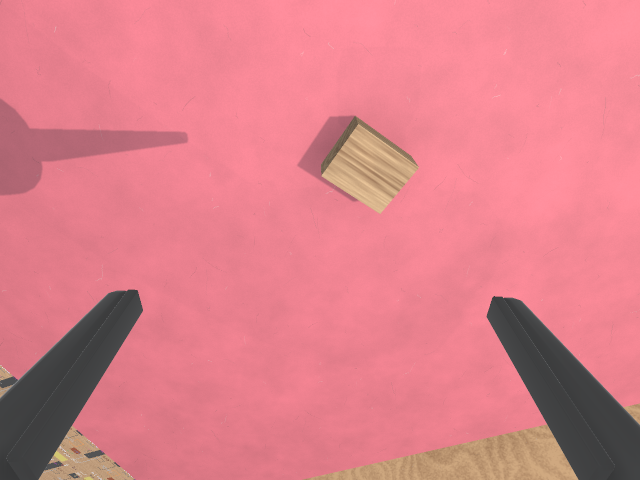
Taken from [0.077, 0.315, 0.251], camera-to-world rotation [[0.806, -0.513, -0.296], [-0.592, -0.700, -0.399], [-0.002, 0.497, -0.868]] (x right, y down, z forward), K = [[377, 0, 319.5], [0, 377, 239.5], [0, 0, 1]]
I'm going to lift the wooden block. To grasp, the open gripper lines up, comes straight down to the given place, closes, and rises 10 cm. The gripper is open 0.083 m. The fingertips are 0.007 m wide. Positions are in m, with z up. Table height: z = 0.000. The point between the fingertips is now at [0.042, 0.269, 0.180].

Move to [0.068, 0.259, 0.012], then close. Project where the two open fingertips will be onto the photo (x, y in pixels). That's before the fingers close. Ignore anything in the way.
[294, 117] and [429, 120]

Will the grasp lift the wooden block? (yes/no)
no

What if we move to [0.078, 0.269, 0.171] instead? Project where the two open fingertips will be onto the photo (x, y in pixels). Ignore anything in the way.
[261, 202] and [618, 209]

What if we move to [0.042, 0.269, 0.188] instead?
[125, 323] and [503, 330]

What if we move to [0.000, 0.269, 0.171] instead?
[59, 346] and [343, 351]

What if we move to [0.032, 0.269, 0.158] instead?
[148, 268] and [426, 273]

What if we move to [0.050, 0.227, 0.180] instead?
[279, 382] and [578, 387]
